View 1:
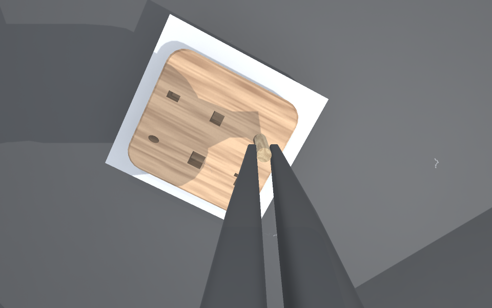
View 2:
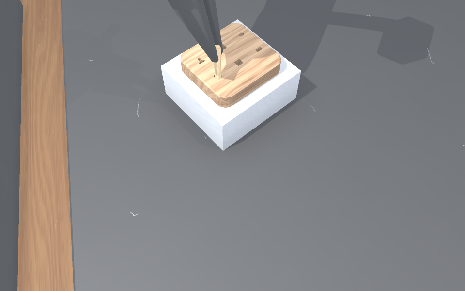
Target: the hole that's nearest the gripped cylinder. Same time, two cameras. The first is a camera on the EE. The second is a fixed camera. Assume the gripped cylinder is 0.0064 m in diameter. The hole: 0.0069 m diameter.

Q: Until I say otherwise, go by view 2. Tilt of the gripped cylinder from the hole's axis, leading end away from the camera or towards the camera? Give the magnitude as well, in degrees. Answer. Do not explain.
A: 0°
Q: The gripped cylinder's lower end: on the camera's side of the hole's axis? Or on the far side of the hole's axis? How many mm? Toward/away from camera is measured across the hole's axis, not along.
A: 0.7 mm to the camera's side
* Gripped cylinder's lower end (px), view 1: (260, 139)
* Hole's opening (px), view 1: (259, 140)
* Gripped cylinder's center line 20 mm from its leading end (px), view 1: (262, 147)
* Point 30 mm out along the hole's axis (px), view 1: (262, 152)
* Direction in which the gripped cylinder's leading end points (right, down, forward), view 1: [0.00, -0.22, 0.98]
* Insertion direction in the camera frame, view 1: [0.00, -0.22, 0.98]
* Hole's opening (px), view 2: (217, 76)
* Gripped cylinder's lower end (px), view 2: (218, 76)
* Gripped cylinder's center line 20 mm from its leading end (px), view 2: (217, 61)
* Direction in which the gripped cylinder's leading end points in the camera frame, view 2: [0.00, 0.54, 0.84]
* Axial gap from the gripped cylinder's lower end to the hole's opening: 0.2 mm
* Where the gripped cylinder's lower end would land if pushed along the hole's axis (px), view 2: (218, 76)
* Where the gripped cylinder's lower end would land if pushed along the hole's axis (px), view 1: (260, 139)
